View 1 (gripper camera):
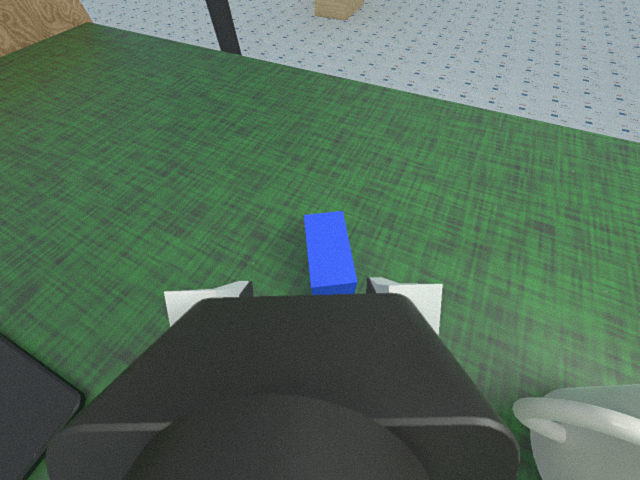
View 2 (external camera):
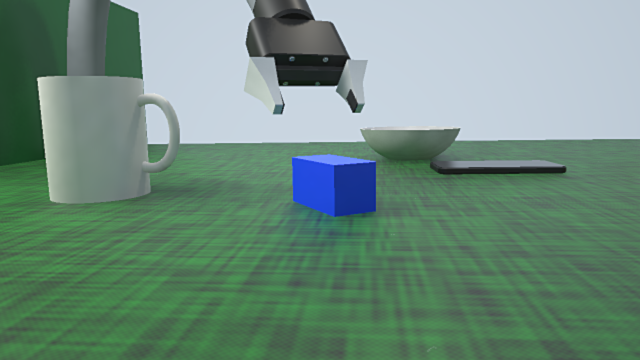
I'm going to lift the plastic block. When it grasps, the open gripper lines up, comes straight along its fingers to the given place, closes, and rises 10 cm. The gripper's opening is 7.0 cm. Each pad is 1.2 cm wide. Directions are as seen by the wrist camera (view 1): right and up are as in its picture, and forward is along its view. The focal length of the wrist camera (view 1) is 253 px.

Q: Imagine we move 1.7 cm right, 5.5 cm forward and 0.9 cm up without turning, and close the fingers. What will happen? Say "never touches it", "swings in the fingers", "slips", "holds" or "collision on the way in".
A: holds

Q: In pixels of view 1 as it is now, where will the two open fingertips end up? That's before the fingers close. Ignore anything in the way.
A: [290, 265] and [374, 263]

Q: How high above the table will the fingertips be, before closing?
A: 3.6 cm

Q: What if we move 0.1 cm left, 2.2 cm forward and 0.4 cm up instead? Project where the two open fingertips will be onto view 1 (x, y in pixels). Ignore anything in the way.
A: [259, 278] and [358, 275]

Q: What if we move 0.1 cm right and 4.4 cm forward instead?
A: [268, 279] and [356, 276]
